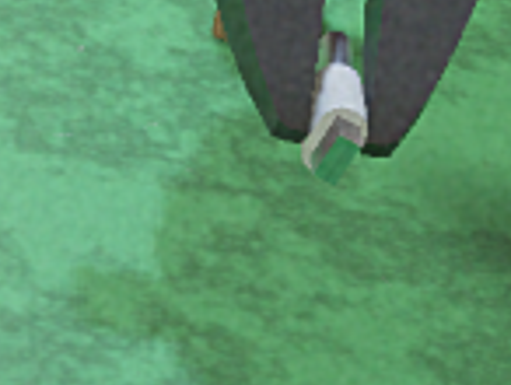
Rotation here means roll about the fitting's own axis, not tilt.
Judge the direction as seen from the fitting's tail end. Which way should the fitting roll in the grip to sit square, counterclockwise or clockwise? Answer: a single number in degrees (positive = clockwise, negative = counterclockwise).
+18.1
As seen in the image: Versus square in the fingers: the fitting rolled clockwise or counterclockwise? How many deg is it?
clockwise, 18.1°
